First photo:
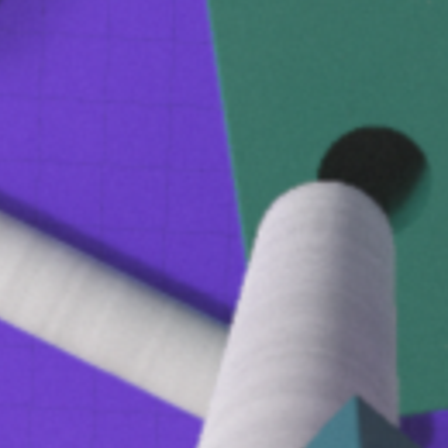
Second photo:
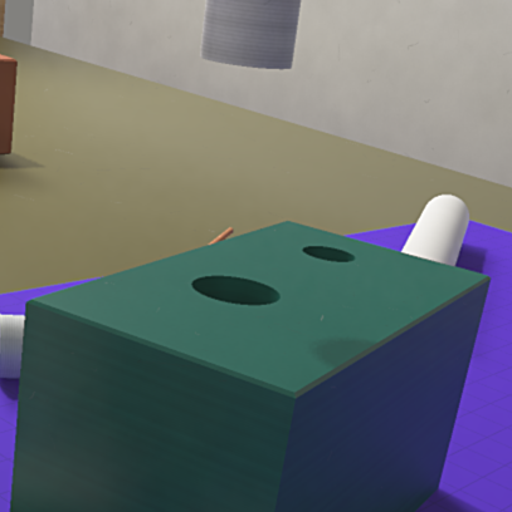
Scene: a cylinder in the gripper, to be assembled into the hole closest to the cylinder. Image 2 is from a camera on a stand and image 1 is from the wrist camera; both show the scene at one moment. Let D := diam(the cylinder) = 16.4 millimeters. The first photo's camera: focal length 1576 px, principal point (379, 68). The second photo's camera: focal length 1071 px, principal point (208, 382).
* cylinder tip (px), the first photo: (325, 248)
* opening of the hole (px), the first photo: (374, 182)
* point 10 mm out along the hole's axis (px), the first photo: (375, 198)
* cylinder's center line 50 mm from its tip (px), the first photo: (305, 411)
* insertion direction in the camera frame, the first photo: [-0.02, -0.16, 0.99]
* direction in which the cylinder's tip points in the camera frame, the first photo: [0.00, -0.17, 0.98]
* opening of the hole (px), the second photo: (236, 289)
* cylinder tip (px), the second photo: (245, 61)
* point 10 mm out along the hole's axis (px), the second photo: (244, 238)
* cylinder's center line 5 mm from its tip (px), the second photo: (249, 32)
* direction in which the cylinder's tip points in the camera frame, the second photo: [-0.11, 0.92, 0.38]
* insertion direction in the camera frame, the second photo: [-0.14, 0.91, 0.38]
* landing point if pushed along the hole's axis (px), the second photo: (214, 278)
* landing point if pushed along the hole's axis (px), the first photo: (329, 172)
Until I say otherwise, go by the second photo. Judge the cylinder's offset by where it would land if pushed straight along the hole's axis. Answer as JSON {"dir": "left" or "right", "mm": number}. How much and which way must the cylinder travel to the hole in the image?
{"dir": "right", "mm": 4.4}
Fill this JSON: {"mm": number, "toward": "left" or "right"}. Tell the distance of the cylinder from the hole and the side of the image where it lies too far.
{"mm": 4.4, "toward": "left"}
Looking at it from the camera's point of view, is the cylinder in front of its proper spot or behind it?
behind
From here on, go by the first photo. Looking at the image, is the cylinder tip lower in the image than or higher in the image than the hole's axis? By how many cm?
higher, 0.14 cm
